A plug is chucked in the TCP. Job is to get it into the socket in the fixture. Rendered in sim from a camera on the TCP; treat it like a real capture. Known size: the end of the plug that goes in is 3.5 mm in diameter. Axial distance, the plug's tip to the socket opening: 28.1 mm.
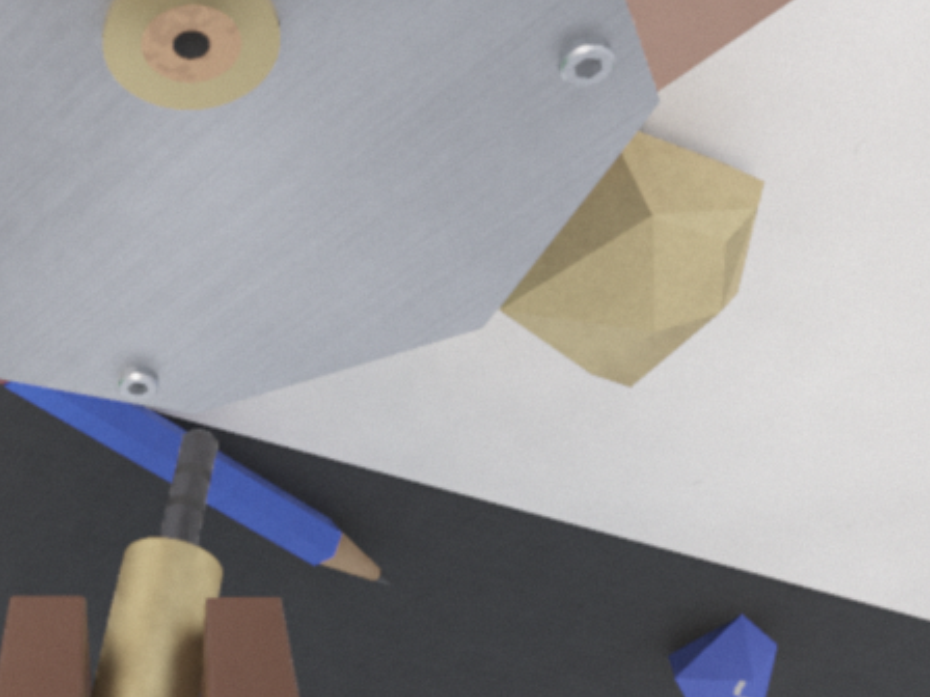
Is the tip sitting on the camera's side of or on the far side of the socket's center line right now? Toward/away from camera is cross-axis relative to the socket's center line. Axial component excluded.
far side
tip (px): (201,437)
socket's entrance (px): (191,44)
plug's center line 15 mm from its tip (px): (171,574)
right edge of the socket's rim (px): (210,44)
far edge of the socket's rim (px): (191,59)
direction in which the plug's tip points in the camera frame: [0.21, -0.75, 0.63]
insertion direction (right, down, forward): [0.01, -0.76, 0.65]
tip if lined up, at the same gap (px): (198,269)
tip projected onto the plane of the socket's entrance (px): (194,219)
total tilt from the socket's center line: 12°
